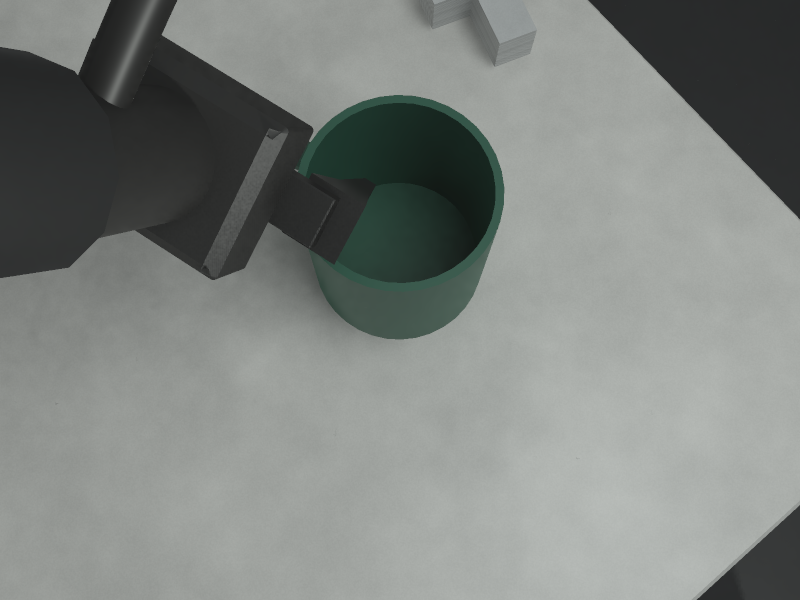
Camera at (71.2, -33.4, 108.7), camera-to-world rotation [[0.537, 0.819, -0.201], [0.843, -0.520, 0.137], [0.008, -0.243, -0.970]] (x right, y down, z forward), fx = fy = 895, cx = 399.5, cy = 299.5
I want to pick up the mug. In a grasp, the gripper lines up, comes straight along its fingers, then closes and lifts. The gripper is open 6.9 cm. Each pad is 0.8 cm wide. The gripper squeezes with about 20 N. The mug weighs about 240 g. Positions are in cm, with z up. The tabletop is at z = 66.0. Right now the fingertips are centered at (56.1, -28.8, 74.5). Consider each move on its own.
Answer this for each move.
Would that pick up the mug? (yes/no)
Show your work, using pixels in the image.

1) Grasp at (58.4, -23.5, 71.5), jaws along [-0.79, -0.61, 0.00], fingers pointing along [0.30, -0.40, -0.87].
Open fingertips: (355, 128) and (500, 178)
Their height above the table: 5.5 cm
Way in: clear.
The fingers overlap it by 2.0 cm from their tips.
They meet a corner or a slope.
That's too steep for friction to hold.
Answer: no

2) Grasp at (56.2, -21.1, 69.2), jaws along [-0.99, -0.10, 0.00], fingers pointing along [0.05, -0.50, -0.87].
Open fingertips: (397, 60) and (487, 163)
Their height above the table: 3.2 cm
Way in: clear.
Between the pads: nothing. They close 1.3 cm to the side of it.
Answer: no

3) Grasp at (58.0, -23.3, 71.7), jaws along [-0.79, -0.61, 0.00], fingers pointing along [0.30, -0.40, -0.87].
Open fingertips: (354, 117) and (499, 166)
Their height above the table: 5.7 cm
Way in: clear.
The fingers overlap it by 1.1 cm from their tips.
They only catch its edge, so the first finger pushes it aside.
Answer: no

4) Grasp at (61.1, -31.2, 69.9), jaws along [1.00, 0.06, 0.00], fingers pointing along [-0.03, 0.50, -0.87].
Open fingertips: (271, 240) and (358, 361)
Their height above the table: 3.9 cm
Way in: clear.
Between the pads: nothing. They close 0.5 cm to the side of it.
Answer: no

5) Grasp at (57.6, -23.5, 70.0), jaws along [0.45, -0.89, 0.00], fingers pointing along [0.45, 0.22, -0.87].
Open fingertips: (378, 213) and (453, 94)
Their height above the table: 4.0 cm
Way in: a finger hits the mug at (310, 143).
Answer: no

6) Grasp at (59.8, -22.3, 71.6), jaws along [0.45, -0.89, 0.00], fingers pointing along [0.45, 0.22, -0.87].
Open fingertips: (428, 227) and (505, 103)
Their height above the table: 5.6 cm
Way in: clear.
The fingers overlap it by 4.4 cm from their tips.
Width at the pads: 0.6 cm
Once gripped, the pads press on it about 10° from head-on.
Weight: about 240 g
Center of mass: (387, 226)
The pads can hold that.
Answer: yes
